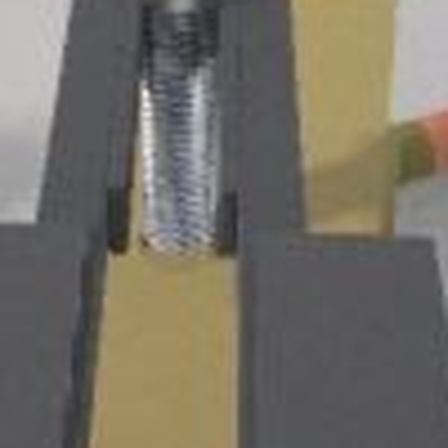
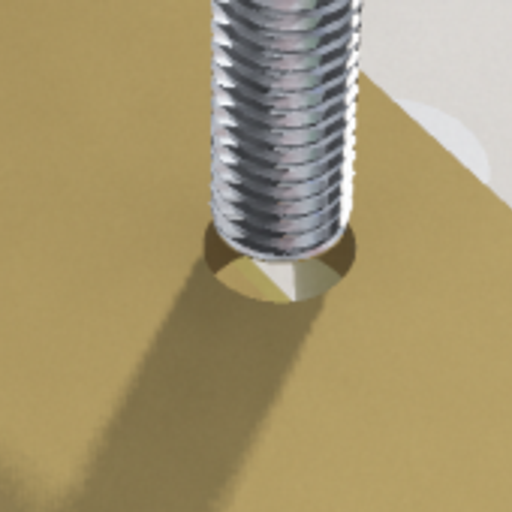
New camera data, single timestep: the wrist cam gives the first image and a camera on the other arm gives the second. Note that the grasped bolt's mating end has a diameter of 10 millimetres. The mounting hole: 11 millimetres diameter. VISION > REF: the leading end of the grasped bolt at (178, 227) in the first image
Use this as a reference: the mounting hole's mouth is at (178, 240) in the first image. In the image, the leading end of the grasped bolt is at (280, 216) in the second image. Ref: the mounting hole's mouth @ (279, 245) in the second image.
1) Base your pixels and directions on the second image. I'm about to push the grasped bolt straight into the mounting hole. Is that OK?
Yes. It's lined up and straight, so push it straight in.
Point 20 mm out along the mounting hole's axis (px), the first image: (179, 147)
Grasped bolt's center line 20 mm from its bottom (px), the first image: (180, 132)
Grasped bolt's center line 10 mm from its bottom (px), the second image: (283, 110)
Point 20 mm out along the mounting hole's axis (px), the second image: (285, 26)
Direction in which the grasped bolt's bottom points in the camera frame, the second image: [-0.03, 0.56, 0.83]
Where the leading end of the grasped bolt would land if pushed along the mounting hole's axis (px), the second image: (279, 245)
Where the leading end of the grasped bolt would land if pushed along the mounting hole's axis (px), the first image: (178, 240)

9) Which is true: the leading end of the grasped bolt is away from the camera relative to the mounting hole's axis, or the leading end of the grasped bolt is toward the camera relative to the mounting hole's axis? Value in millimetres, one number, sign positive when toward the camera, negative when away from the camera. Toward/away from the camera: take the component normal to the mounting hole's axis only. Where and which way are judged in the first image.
0

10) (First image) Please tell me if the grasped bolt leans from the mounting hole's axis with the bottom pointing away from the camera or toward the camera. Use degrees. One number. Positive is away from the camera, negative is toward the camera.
0
